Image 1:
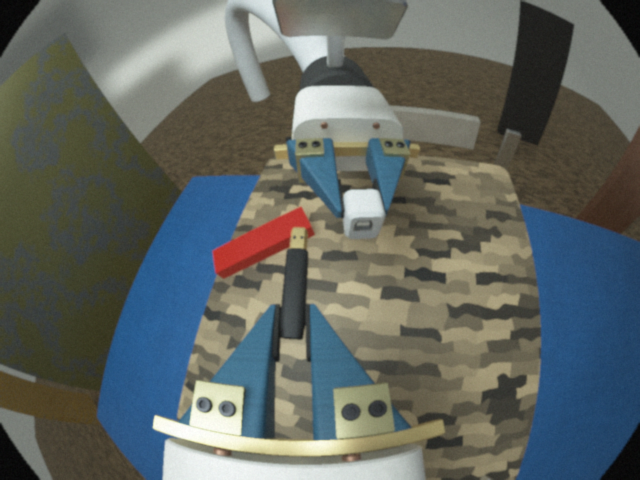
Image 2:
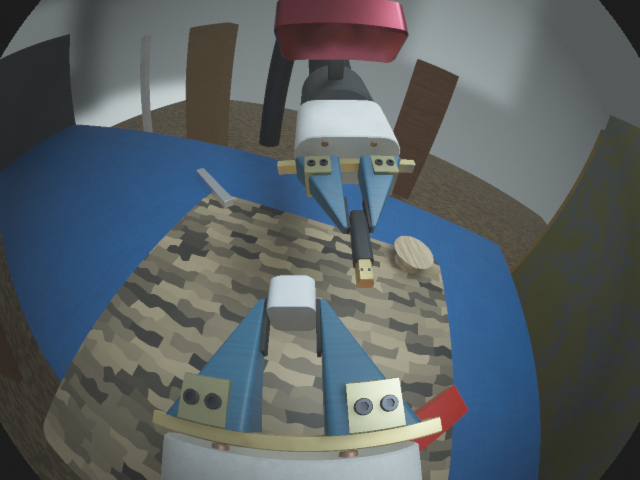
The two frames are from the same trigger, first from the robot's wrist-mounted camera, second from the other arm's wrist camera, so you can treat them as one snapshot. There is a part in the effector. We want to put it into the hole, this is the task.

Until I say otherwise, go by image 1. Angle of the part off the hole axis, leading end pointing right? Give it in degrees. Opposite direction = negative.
3.7
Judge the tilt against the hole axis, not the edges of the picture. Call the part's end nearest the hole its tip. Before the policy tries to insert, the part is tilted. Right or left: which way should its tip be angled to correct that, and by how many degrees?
Left, 3.7 degrees
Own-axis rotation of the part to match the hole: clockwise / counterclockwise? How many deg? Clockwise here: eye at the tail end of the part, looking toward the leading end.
2.0° counterclockwise
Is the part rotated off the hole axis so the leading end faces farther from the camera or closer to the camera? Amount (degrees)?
0.1° closer
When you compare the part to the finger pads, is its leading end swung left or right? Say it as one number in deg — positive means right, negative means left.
3.7
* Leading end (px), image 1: [299, 231]
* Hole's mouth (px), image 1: [363, 225]
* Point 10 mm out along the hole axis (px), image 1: [366, 242]
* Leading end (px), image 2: [365, 283]
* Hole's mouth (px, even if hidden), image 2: [296, 285]
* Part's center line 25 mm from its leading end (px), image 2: [361, 245]
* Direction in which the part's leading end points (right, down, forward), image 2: [-0.03, 0.69, -0.73]
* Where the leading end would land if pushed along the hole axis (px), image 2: [366, 285]
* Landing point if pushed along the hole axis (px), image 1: [299, 230]
